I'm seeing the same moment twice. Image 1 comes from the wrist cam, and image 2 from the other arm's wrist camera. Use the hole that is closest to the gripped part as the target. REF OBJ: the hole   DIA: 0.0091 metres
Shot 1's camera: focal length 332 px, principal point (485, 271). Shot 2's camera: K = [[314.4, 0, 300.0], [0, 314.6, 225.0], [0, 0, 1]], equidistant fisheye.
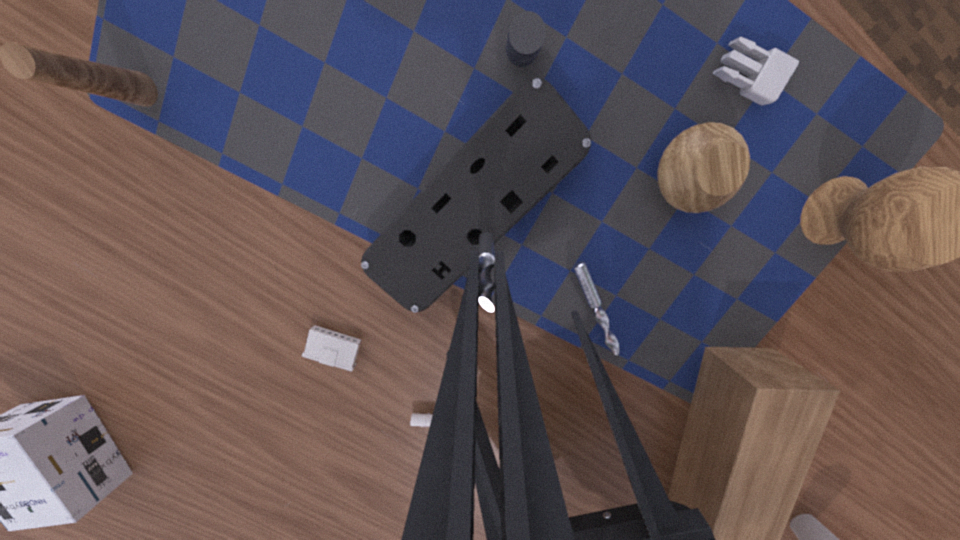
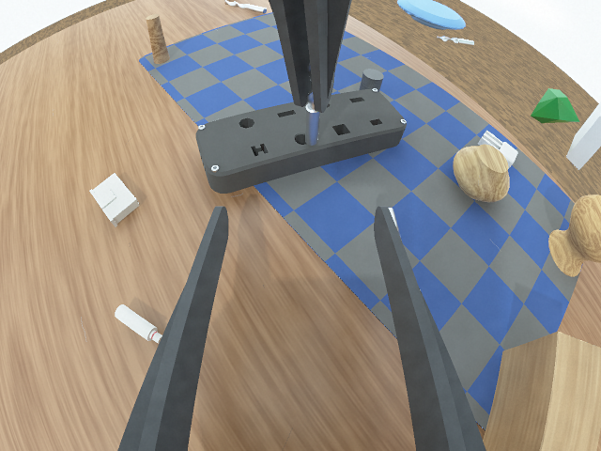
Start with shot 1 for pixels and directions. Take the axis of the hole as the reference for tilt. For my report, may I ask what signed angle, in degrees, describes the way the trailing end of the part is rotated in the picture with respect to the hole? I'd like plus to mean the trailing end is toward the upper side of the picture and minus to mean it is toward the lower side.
-10°
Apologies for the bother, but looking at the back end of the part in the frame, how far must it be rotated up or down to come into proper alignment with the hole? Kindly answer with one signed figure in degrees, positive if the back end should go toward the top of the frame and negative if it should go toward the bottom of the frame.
+10°
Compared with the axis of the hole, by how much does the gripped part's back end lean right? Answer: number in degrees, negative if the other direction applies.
0
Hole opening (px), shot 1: (475, 237)
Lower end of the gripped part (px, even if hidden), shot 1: (486, 237)
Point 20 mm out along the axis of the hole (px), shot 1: (474, 245)
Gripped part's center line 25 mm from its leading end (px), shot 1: (486, 256)
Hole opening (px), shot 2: (302, 138)
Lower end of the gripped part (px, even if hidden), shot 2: (311, 141)
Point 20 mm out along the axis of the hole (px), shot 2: (304, 113)
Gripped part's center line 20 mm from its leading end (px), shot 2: (312, 119)
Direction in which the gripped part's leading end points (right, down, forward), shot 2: [0.00, 0.37, 0.93]
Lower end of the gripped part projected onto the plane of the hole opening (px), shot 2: (311, 141)
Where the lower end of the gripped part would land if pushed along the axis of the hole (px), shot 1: (486, 237)
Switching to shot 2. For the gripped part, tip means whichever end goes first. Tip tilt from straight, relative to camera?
9° away from the camera.
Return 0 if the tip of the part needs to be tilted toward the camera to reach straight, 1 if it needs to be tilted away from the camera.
0
